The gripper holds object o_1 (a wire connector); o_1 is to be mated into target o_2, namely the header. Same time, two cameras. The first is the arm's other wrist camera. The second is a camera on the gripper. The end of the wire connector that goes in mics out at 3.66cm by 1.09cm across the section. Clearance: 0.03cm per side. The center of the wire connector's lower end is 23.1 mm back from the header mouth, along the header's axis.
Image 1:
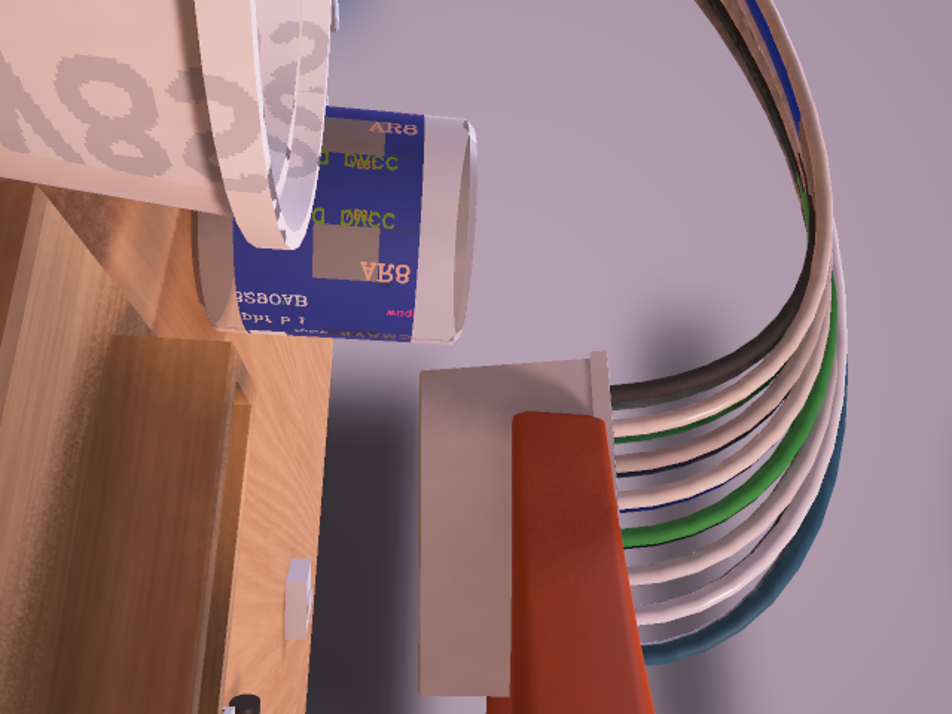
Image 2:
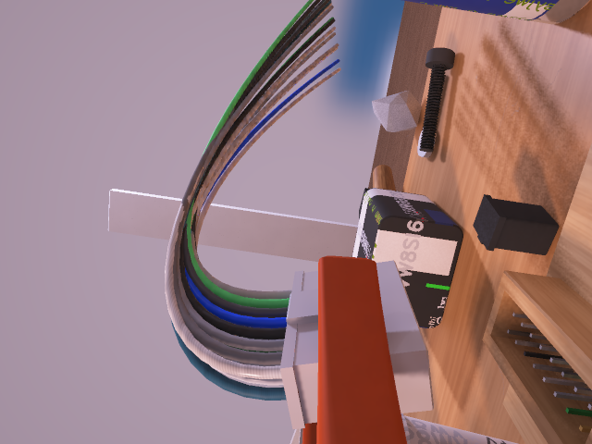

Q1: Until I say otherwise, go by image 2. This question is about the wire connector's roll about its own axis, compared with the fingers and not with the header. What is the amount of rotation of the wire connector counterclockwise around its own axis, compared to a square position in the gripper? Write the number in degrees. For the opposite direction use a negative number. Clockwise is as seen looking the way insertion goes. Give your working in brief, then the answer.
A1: Across its leading end, its midline runs from (408, 296) to (414, 347)
Square in the fingers, that would run from (411, 305) to (411, 337)
So it's rolled about 28° counterclockwise
So: 28
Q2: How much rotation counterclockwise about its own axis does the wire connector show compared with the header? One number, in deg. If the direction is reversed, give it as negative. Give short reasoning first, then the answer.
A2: Across its leading end, its midline runs from (408, 296) to (414, 347)
Matched to the header, that would run from (408, 296) to (414, 346)
So it's rolled about 1° counterclockwise
So: 1
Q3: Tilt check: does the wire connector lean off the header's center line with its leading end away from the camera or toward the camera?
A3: Toward
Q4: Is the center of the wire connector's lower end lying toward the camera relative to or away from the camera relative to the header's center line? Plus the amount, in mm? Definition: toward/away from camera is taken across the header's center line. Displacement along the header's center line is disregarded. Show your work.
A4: Image 2: leading end at (411, 322), header at (534, 361)
Image 1: leading end at (430, 527), header at (226, 551)
Let g be the gap along the axis, d the offset away from image 2's camera, and s the offset downward in image 2
s ≈ -4.0 mm
In image 2 it looks 21.1 mm out along the axis: 0.88 g + 0.48 d + 0.01 s = 21.1
In image 1 it looks -3.4 mm across the axis (down is positive): -0.91 d + 0.42 s = -3.4
Solving: g = 23.0 mm, d = 1.9 mm
So: 1.9 mm away
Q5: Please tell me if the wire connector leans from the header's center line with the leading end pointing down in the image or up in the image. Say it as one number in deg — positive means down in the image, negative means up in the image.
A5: -15
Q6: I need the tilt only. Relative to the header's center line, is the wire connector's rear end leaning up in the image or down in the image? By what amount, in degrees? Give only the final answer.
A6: 15° down
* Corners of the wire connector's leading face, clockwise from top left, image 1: (418, 370), (440, 393), (441, 685), (417, 696)
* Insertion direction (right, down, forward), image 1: [-0.99, -0.05, -0.12]
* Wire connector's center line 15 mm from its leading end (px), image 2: (333, 331)
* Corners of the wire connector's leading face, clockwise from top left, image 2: (395, 260), (428, 349), (434, 410), (400, 304)
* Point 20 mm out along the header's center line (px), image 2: (428, 346)
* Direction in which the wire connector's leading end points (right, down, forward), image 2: [0.98, -0.15, -0.10]
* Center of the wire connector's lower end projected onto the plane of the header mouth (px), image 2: (530, 339)
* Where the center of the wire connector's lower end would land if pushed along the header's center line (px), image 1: (233, 522)
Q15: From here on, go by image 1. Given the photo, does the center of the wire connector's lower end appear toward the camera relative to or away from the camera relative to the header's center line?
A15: Away
